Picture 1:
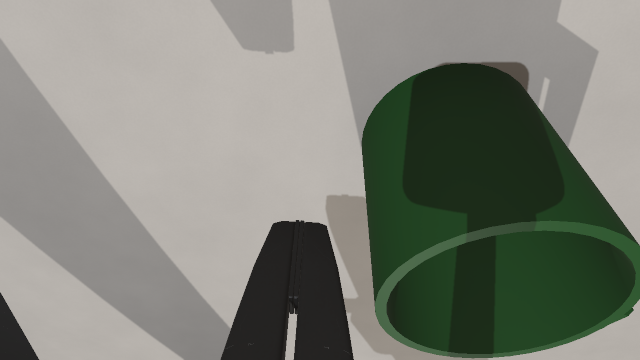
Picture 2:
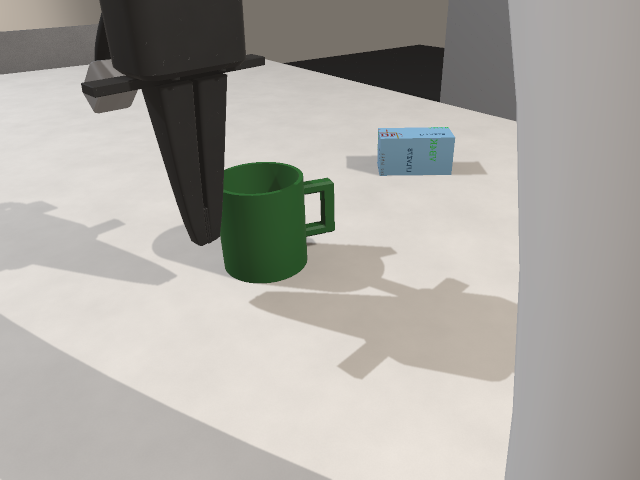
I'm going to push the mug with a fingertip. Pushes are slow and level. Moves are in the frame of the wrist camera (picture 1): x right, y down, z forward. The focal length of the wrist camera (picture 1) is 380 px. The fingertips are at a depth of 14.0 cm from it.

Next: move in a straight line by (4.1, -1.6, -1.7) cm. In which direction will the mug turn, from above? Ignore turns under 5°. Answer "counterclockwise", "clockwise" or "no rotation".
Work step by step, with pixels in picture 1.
The push goes from (300, 229) to (425, 185).
In picture 1, it goes mostly right.
The center of mass is at (475, 200). Projected to the push's height, it's at (487, 230).
The push's line passes above the center of mass.
Pushing right, above the center of mass, turns it clockwise.
Answer: clockwise

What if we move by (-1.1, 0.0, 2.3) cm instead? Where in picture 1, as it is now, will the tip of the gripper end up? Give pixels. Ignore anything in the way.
(278, 222)

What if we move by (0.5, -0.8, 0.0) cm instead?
(313, 208)
